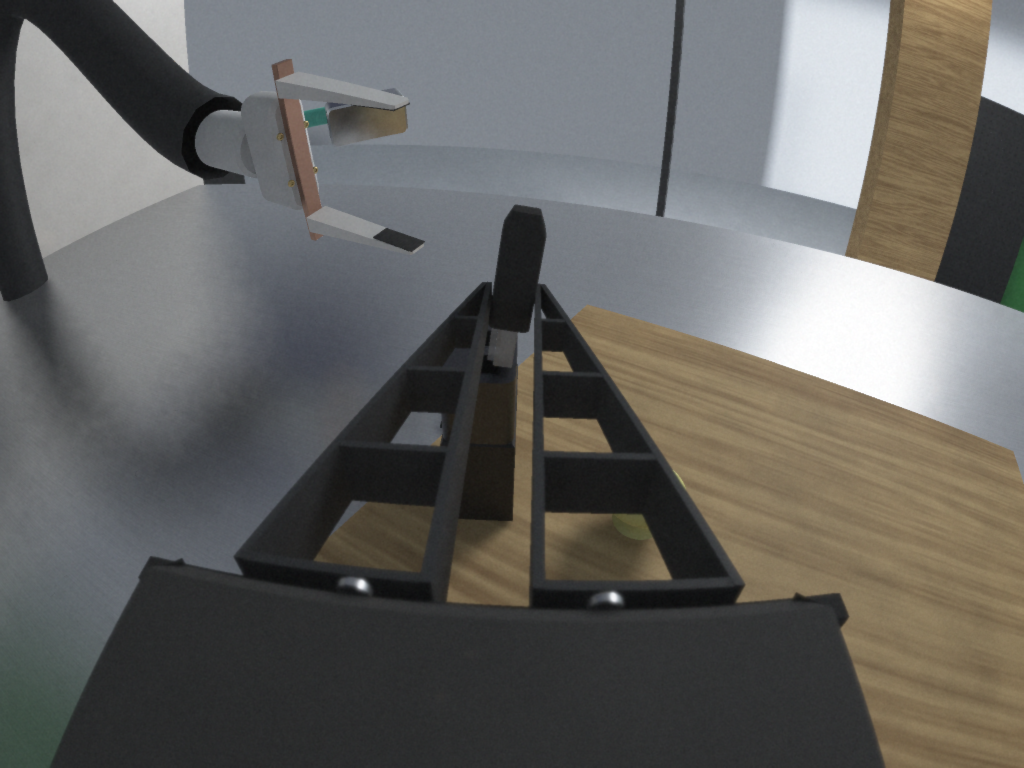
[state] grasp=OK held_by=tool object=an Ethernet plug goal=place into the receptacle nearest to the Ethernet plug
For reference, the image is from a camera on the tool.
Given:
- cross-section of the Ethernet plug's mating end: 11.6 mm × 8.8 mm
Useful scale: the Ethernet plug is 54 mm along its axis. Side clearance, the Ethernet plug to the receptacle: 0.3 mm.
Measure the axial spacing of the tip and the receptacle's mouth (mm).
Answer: 2.2 mm

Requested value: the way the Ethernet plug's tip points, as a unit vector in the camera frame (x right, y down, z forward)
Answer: [-0.15, 0.85, 0.50]

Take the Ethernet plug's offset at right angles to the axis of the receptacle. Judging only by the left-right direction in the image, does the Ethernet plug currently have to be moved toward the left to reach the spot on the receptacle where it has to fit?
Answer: Yes

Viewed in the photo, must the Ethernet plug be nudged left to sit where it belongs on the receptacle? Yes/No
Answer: Yes

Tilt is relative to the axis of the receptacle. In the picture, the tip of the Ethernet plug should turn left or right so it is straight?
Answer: right

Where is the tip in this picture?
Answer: (502, 359)

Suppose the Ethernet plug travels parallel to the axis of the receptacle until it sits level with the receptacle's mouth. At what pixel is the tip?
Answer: (502, 364)

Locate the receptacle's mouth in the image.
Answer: (488, 364)

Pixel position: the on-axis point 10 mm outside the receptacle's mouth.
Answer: (488, 340)

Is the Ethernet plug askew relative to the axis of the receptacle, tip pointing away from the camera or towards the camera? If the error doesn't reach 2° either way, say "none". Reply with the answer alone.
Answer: towards

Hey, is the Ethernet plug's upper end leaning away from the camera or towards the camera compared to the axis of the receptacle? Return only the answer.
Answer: away

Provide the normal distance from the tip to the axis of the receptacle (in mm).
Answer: 5.2 mm
